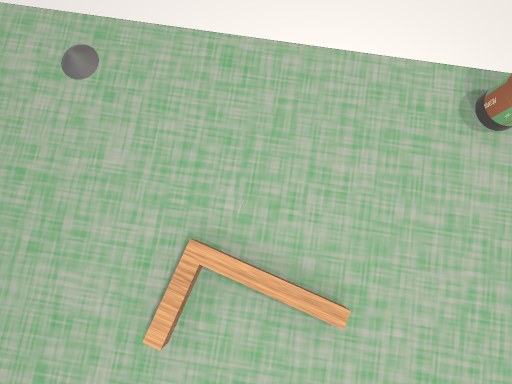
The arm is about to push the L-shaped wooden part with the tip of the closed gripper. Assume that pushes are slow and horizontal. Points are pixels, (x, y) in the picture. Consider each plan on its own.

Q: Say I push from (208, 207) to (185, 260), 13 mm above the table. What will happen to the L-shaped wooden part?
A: It slides, and turns counterclockwise by about 15° (seen from above).

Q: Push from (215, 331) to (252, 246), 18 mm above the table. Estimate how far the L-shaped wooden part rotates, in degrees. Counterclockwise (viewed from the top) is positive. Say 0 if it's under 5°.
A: 0

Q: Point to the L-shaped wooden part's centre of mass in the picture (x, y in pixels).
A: (234, 288)

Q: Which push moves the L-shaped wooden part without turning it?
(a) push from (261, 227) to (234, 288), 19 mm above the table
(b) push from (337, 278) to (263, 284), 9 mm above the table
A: (a)

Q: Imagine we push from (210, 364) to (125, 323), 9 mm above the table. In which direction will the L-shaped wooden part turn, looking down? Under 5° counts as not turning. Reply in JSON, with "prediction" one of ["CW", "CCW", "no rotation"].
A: {"prediction": "CW"}

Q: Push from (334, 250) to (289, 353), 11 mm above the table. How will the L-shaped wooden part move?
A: It slides, and turns clockwise by about 35° (seen from above).

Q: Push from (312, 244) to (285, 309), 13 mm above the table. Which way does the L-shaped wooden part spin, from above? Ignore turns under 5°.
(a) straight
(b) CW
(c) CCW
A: b

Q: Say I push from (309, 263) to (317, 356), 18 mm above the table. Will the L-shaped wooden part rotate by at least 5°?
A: Yes

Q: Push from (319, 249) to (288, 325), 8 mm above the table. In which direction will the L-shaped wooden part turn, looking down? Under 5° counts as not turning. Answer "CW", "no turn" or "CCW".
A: CW
